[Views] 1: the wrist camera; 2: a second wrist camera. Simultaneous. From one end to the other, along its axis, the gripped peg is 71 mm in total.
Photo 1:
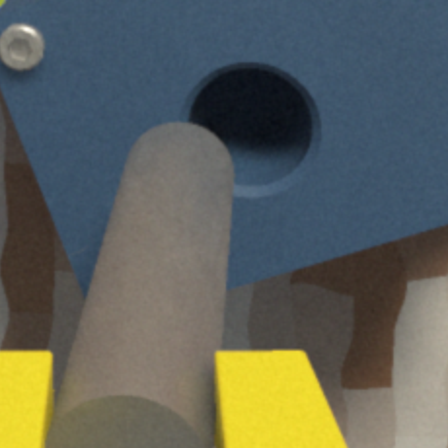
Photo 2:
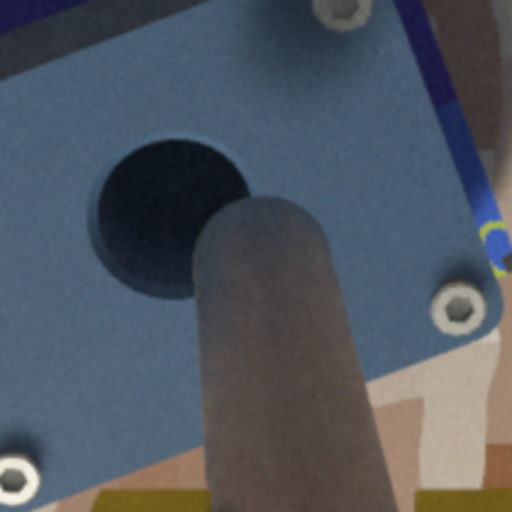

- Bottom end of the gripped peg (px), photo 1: [179, 174]
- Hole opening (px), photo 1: [249, 130]
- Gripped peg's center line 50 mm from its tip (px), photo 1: [146, 354]
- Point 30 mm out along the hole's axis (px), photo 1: [245, 210]
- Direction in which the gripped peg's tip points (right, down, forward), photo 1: [0.11, -0.21, 0.97]
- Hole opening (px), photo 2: [175, 216]
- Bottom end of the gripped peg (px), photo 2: [262, 261]
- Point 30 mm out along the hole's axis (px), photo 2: [178, 319]
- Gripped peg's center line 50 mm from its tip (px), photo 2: [298, 490]
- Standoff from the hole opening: 16.7 mm
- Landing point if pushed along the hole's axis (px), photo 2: [254, 208]
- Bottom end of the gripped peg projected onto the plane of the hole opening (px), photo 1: [186, 133]
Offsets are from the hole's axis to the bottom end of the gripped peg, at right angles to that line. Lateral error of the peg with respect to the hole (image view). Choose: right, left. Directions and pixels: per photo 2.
Right
